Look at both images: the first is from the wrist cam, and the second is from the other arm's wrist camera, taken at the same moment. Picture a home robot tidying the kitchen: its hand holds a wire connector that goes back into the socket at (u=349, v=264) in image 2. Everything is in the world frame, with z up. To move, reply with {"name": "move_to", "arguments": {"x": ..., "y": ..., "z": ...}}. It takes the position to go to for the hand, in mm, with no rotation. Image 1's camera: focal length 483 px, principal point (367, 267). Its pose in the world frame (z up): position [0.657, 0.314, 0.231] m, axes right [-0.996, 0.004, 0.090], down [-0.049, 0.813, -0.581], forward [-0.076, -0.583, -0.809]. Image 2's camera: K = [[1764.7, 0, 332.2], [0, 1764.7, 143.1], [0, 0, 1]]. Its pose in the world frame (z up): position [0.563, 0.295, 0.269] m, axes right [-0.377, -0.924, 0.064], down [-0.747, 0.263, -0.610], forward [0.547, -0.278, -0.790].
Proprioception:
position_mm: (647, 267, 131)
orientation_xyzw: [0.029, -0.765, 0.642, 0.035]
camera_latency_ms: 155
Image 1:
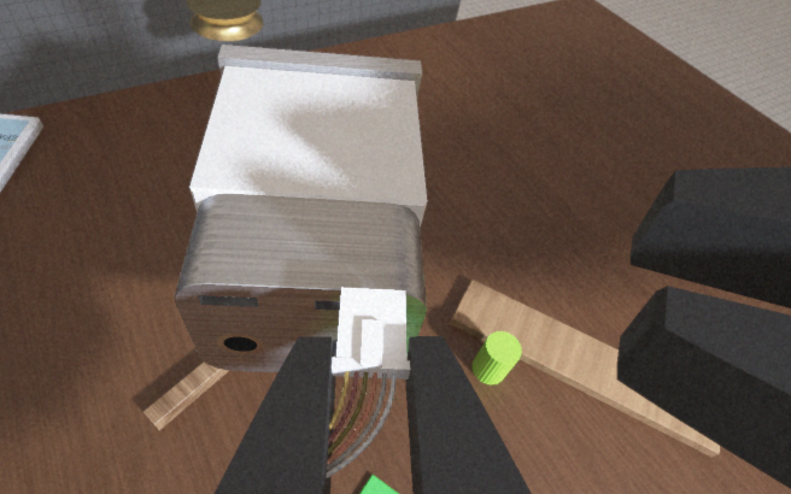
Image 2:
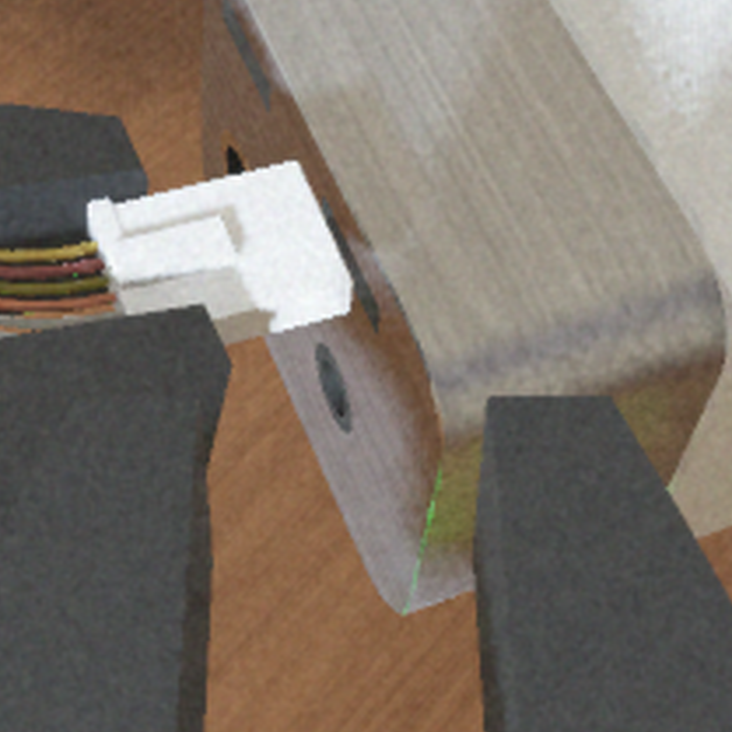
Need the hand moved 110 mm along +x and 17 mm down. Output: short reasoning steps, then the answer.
Now at (647, 267, 131)
Move by (110, 0, -17)
x: 647 + 110 = 757
y: 267 + 0 = 267
z: 131 - 17 = 114
Answer: {"name": "move_to", "arguments": {"x": 757, "y": 267, "z": 114}}
